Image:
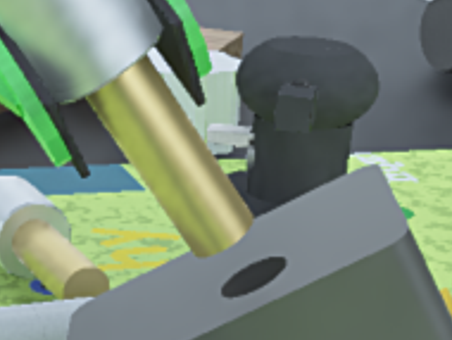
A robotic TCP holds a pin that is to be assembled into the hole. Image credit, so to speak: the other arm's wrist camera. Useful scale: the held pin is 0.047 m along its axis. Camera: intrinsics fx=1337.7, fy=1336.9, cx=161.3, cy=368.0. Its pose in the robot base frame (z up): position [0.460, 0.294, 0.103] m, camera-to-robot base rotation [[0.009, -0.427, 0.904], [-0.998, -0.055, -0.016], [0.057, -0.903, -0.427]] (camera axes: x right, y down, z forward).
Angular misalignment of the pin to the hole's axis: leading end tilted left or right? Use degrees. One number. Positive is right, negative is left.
5

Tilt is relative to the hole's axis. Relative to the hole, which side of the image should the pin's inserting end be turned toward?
Left

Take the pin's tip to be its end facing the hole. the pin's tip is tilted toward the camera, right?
no

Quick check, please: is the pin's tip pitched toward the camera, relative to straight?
No

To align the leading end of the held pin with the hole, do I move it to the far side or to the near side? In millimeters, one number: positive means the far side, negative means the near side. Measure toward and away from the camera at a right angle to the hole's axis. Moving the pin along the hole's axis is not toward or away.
-1.4

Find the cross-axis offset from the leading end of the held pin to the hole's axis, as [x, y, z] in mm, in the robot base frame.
[-1.2, -1.0, 0.6]

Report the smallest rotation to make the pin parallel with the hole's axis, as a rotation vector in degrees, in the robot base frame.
[5, 3, -2]
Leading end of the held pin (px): (223, 235)
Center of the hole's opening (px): (253, 276)
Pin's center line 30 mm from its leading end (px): (99, 51)
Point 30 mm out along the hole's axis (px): (150, 83)
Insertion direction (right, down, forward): [0.47, 0.80, 0.37]
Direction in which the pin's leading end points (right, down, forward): [0.54, 0.73, 0.42]

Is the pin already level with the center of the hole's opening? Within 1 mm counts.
No
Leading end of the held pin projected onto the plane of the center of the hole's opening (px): (245, 277)
